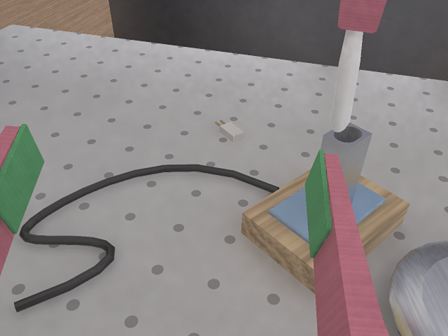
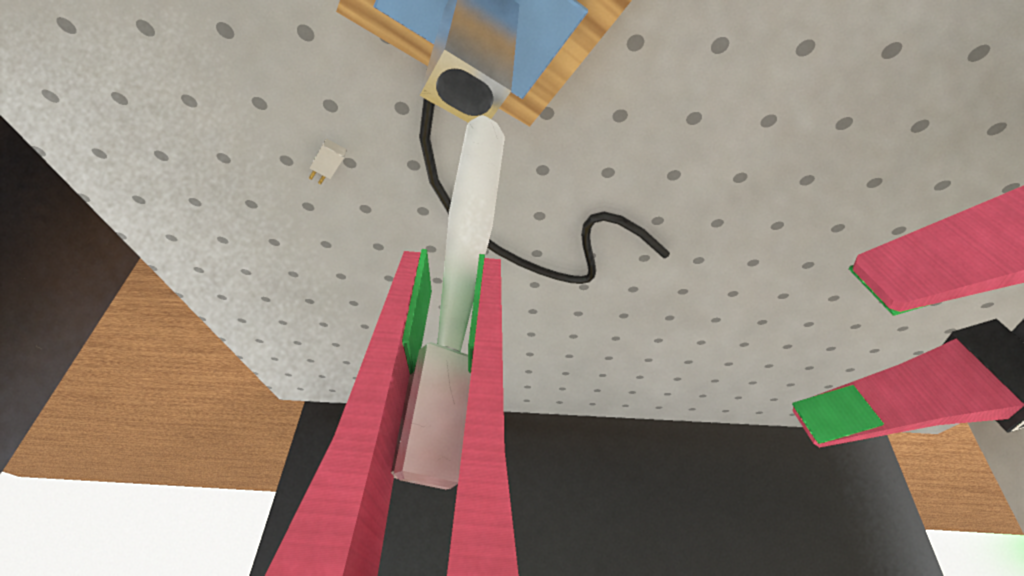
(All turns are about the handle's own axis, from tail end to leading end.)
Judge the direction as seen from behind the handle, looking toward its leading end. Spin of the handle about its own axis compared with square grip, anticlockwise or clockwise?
Clockwise

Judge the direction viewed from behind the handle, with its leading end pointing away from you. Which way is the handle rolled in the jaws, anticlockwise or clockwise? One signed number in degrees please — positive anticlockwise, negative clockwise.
-30

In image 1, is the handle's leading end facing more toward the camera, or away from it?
Away

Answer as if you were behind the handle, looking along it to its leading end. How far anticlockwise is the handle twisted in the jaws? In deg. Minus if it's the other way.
-30

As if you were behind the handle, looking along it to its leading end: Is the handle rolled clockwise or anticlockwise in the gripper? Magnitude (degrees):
30° clockwise
